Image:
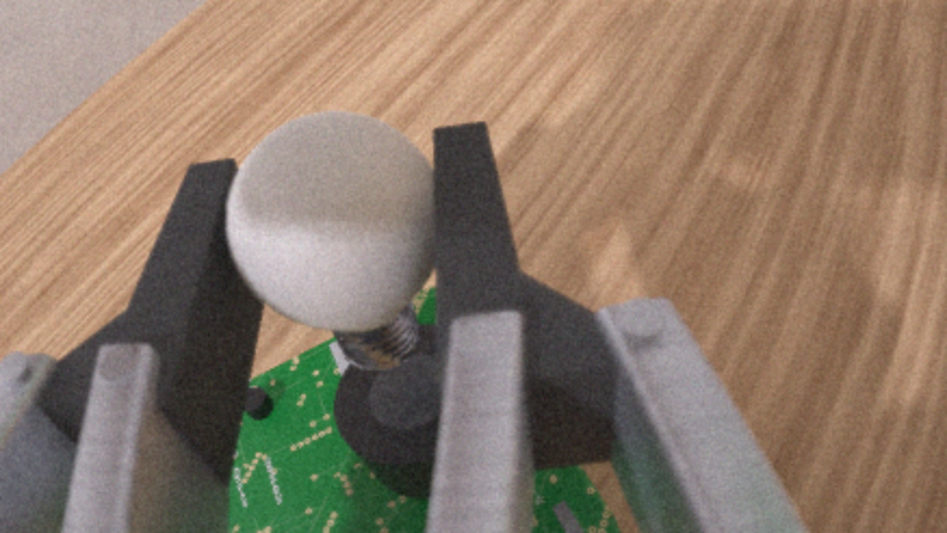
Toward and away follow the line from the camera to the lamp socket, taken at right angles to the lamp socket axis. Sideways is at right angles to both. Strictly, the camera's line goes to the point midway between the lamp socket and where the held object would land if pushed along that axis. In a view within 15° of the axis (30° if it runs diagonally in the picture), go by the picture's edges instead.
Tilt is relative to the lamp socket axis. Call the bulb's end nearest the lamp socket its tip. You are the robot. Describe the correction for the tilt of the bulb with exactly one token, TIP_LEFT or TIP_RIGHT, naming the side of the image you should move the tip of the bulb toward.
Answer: TIP_RIGHT

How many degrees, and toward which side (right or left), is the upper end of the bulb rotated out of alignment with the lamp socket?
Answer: 5.6° to the right

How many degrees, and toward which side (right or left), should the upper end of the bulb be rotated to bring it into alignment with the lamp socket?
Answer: 5.6° to the left

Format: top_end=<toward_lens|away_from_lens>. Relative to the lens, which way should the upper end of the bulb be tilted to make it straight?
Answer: top_end=away_from_lens

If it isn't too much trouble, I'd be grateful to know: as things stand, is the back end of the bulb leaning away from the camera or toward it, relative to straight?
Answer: Toward

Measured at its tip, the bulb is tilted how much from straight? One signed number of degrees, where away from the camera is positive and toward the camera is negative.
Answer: +10.0°

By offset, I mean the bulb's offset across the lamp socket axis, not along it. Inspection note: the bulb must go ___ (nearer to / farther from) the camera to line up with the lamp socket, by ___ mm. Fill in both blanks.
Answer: Nearer to, 5 mm
